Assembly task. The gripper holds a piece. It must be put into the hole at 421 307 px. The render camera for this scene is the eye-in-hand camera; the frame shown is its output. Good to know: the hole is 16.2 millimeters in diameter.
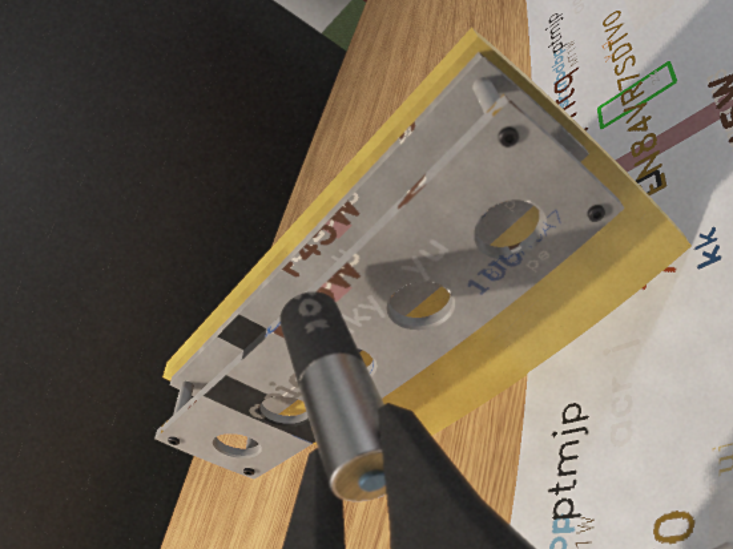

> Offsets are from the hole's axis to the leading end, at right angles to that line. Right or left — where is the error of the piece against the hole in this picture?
Left

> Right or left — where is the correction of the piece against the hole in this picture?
Right

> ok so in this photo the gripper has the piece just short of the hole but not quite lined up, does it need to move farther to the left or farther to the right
farther to the right

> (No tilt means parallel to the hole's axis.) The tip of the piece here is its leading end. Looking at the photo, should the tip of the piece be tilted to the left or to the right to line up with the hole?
To the right.

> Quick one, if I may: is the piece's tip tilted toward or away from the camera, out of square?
Away

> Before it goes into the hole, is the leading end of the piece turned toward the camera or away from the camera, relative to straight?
away

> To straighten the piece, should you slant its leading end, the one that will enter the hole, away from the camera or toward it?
toward

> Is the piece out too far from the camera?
No

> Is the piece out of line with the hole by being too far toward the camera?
Yes
